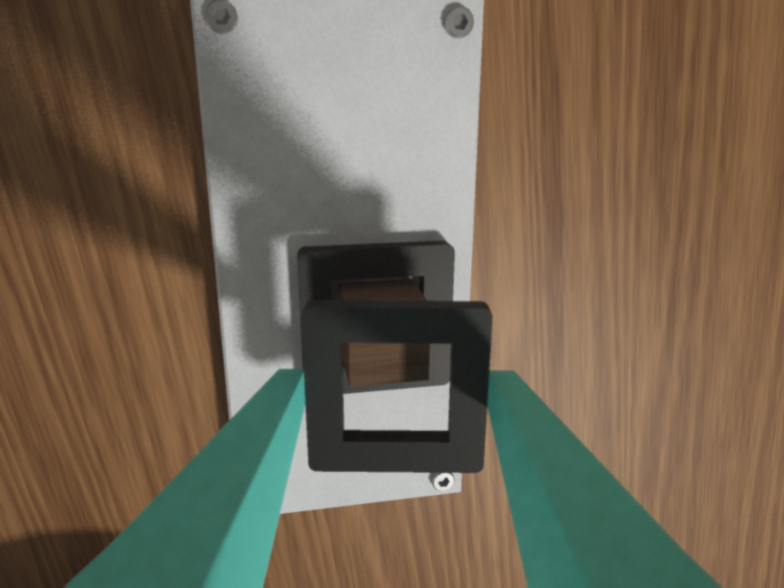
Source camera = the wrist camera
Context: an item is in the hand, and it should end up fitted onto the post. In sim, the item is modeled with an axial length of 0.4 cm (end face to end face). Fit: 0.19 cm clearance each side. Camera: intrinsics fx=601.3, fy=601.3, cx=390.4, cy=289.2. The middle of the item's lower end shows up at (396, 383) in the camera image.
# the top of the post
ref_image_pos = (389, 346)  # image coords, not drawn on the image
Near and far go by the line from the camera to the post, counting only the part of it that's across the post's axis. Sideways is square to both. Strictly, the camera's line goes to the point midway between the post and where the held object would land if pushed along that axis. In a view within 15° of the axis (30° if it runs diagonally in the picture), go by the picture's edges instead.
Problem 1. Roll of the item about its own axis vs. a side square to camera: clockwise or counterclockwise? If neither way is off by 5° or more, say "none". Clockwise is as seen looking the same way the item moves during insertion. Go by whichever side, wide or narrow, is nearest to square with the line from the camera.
none
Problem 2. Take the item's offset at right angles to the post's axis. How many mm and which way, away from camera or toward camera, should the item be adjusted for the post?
4 mm toward the camera.
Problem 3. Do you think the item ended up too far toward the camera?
No
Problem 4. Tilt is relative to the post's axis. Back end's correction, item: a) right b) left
a
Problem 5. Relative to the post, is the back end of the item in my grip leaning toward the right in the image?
No
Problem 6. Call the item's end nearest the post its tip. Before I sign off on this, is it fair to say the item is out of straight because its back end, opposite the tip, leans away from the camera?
No
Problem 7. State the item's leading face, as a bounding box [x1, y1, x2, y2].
[304, 299, 489, 460]
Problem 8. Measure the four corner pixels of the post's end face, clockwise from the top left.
(348, 310), (430, 305), (429, 380), (349, 387)
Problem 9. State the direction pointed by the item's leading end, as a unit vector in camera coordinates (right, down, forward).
[0.01, -0.31, 0.95]
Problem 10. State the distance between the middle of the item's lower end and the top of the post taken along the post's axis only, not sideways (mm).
7 mm
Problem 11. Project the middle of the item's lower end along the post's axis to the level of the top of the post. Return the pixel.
(389, 367)
